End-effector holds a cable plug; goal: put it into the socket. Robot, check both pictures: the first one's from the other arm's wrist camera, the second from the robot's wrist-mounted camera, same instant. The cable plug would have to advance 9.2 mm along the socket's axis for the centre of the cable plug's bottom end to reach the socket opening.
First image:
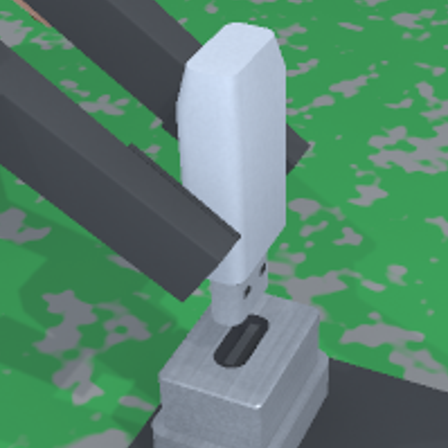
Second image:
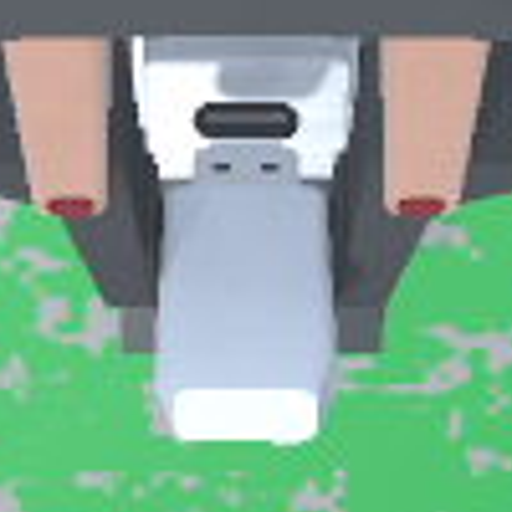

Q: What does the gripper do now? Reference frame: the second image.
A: It's lined up and straight, so guide it straight in.
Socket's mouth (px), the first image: (241, 340)
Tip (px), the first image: (240, 300)
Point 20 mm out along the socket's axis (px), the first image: (238, 250)
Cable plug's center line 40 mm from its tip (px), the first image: (232, 91)
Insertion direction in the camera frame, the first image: [-0.03, 0.76, 0.65]
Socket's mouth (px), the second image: (246, 121)
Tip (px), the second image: (246, 161)
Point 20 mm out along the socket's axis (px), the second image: (246, 211)
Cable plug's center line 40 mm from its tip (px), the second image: (245, 373)
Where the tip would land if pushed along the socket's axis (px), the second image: (246, 121)
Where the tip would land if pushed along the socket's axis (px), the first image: (241, 340)
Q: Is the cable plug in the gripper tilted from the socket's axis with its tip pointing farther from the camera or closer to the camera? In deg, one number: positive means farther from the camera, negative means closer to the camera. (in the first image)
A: 0.0
